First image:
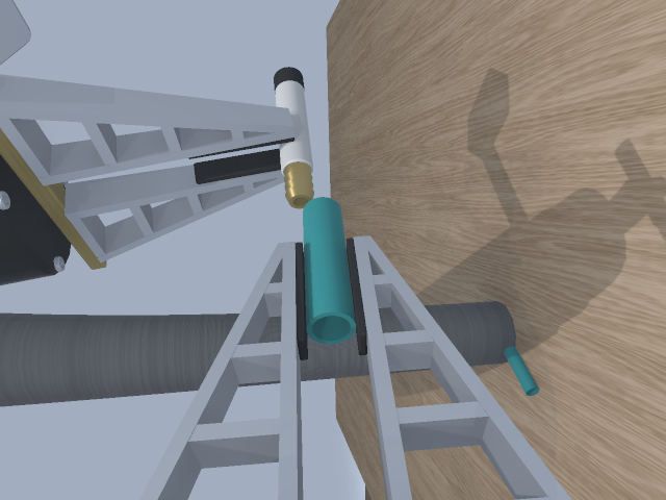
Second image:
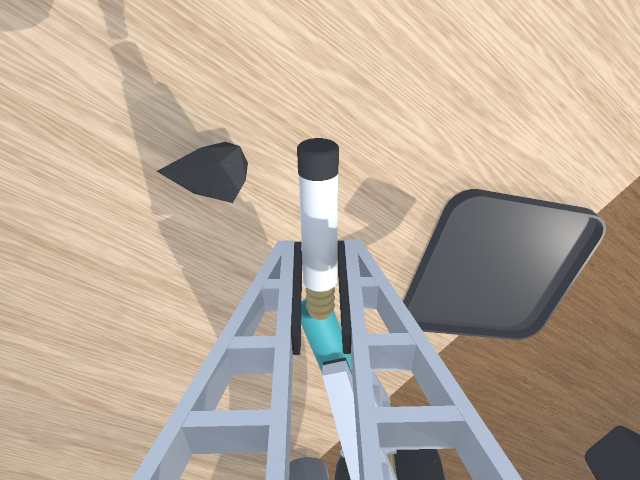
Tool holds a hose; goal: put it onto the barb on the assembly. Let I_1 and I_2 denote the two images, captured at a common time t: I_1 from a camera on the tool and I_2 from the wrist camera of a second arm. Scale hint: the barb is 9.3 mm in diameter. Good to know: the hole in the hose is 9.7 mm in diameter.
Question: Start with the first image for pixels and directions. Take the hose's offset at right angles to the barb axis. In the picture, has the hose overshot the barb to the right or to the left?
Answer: It has overshot to the right.
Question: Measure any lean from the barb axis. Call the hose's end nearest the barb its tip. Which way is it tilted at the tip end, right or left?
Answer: right
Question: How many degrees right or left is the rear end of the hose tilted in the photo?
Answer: 2° left.
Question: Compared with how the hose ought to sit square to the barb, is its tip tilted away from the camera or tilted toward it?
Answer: Away from the camera
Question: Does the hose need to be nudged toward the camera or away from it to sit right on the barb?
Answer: Toward it
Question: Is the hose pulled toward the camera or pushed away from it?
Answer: pushed
